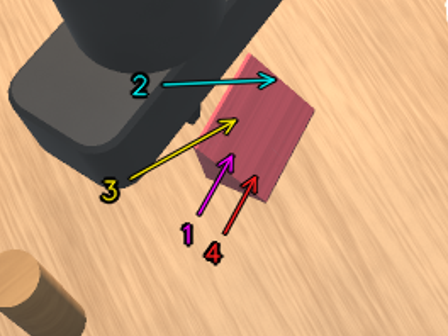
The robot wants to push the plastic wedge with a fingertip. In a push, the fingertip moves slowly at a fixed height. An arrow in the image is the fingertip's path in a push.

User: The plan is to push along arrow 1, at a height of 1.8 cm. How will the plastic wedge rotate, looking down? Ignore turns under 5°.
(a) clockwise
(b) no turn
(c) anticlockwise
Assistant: b

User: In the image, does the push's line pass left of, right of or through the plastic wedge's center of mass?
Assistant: Through it

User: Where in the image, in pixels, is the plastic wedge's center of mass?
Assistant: (249, 129)

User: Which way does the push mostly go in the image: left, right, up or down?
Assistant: up

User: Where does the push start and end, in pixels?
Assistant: From (199, 214) to (231, 156)
